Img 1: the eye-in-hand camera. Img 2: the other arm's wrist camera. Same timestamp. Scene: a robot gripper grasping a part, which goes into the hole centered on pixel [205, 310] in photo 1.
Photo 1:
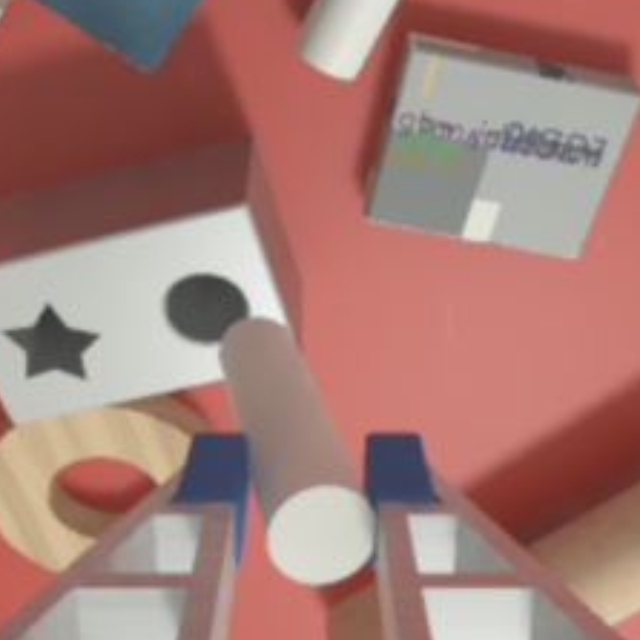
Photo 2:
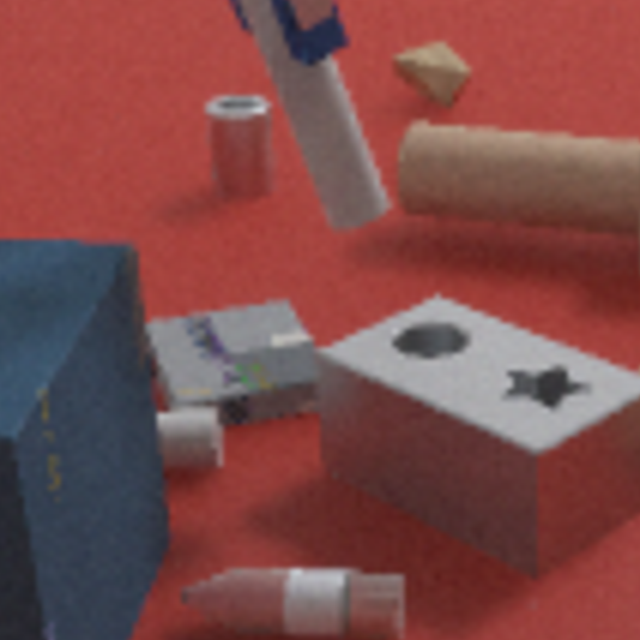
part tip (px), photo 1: (257, 352)
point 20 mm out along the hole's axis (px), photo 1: (196, 378)
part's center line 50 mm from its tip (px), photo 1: (313, 508)
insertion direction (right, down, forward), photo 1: [0.00, -0.59, 0.81]
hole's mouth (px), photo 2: (430, 339)
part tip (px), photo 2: (359, 215)
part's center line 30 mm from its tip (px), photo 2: (303, 73)
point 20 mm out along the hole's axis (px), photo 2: (428, 247)
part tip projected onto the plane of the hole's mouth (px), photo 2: (365, 330)
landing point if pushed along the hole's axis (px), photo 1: (262, 267)

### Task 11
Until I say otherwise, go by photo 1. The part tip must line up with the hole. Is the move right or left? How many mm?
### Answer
left, 9.3 mm

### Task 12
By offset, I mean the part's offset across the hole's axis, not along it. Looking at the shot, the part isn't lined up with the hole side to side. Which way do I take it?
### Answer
Left

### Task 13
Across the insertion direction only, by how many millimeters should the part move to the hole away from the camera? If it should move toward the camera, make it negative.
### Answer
+10.3 mm

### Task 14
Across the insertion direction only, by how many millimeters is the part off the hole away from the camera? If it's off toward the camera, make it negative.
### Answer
-10.3 mm

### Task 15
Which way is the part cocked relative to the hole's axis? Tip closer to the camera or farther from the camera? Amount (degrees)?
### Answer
farther, 16 degrees

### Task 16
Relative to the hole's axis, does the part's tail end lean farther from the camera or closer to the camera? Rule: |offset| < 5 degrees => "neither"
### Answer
closer

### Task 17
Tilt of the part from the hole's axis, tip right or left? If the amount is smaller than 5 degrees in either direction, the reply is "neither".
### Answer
left

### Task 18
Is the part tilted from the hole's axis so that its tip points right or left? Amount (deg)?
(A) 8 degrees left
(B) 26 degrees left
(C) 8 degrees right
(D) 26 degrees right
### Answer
A

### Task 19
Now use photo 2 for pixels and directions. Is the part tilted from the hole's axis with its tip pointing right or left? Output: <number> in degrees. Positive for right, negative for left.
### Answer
18

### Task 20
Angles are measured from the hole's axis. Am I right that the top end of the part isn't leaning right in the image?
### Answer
Yes
